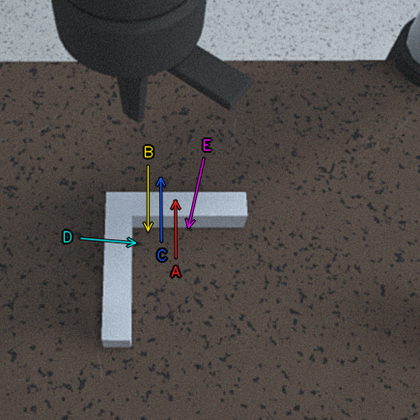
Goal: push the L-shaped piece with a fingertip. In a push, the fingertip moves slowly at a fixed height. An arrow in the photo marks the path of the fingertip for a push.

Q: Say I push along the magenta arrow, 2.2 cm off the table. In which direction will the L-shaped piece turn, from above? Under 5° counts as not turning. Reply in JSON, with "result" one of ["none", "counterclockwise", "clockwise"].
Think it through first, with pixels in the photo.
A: The push goes from [203, 158] to [188, 227].
In the photo, it goes mostly down.
The center of mass is at [149, 241].
The push's line passes right of the center of mass.
Pushing down, right of the center of mass, turns it clockwise.
Answer: {"result": "clockwise"}
